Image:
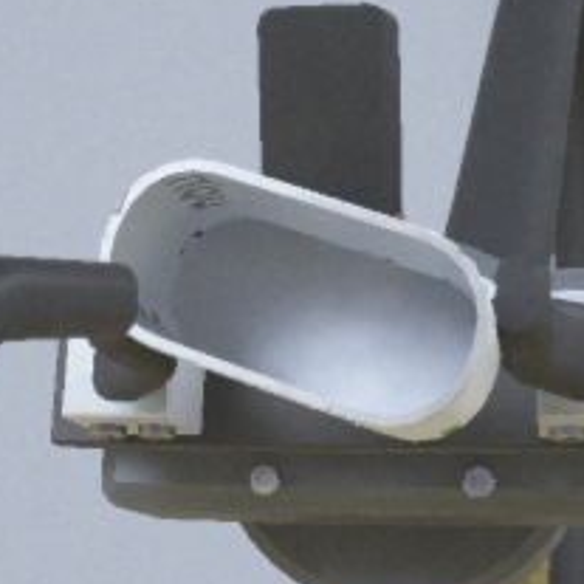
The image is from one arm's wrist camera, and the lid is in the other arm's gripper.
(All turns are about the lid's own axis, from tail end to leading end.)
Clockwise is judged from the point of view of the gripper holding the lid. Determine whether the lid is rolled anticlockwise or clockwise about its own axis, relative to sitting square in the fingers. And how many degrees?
Anticlockwise, 20°
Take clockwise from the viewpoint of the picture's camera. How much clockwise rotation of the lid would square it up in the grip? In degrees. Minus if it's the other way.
-20
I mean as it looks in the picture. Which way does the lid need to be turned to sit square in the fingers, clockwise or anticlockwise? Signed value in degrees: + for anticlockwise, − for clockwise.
20
